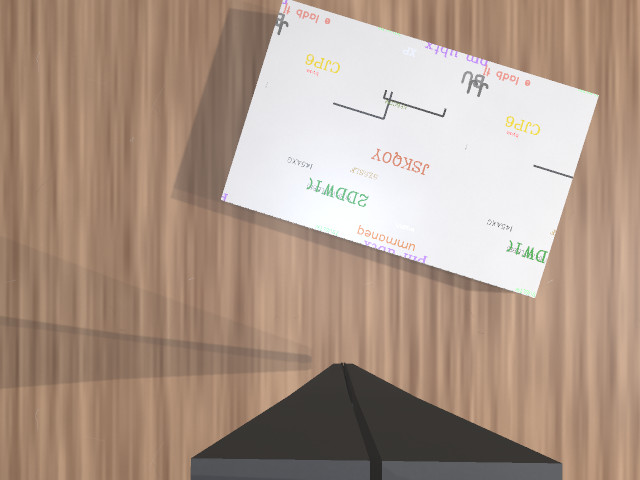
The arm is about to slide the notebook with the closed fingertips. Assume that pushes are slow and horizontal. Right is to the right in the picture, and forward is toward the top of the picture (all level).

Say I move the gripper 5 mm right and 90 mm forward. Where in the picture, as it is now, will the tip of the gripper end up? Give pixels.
(353, 168)

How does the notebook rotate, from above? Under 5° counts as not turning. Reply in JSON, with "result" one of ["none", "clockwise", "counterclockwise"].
{"result": "clockwise"}
